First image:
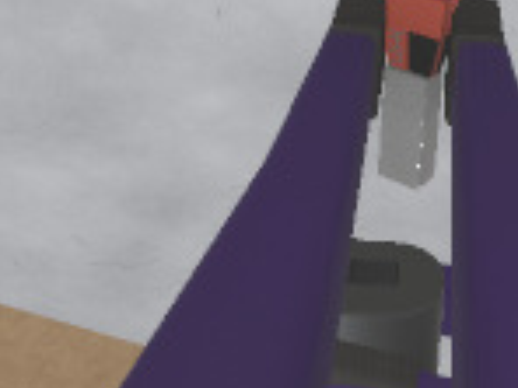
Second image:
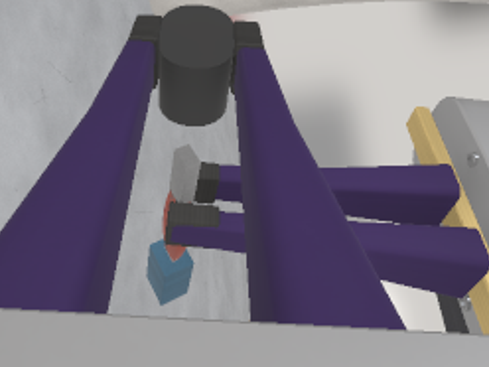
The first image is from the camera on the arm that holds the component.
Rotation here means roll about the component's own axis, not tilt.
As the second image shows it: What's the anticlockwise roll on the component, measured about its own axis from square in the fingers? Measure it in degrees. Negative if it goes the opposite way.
+31
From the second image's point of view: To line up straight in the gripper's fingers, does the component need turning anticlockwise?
no
